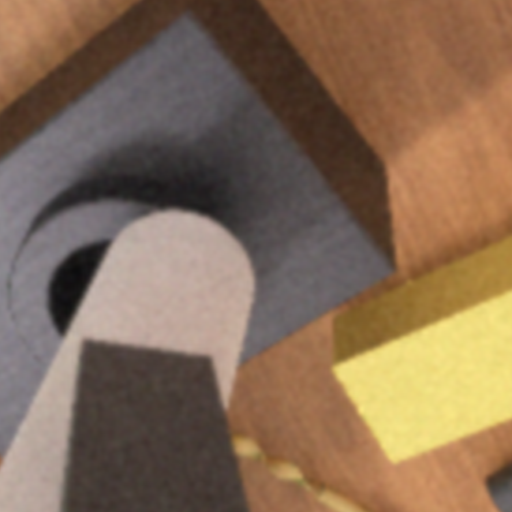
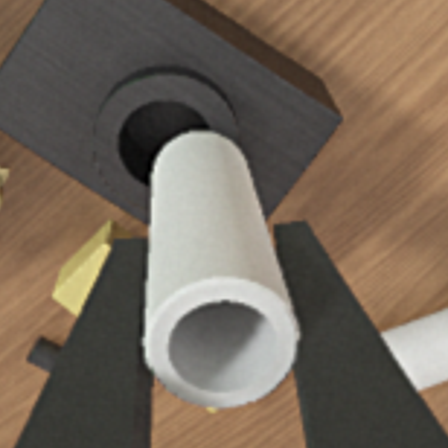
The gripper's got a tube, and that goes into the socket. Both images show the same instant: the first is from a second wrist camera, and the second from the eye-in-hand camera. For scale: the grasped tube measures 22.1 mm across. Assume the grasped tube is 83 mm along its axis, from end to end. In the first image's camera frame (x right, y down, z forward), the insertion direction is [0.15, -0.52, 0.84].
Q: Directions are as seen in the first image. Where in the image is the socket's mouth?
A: x=119, y=305
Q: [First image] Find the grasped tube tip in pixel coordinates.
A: x=178, y=281
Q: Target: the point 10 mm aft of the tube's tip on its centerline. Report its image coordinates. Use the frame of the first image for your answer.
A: x=166, y=313
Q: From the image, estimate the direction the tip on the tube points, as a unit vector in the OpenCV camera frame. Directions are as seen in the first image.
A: [0.20, -0.47, 0.86]
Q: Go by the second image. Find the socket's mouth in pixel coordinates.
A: x=165, y=145
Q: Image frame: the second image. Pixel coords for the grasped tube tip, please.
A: x=200, y=176
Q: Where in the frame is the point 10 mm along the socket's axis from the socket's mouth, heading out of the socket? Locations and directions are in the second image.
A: x=164, y=160
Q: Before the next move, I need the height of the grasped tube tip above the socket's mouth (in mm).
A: 2
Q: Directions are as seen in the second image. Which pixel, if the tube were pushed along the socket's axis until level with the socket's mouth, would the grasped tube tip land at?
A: x=200, y=173
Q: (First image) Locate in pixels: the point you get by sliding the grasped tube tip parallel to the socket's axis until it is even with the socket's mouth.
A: x=179, y=274
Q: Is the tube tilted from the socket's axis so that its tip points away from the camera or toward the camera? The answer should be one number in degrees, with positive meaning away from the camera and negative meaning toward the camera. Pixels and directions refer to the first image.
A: 2
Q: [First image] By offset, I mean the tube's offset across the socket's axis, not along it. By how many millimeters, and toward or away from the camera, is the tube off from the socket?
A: 8 mm toward the camera.
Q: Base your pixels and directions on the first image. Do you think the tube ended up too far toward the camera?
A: Yes
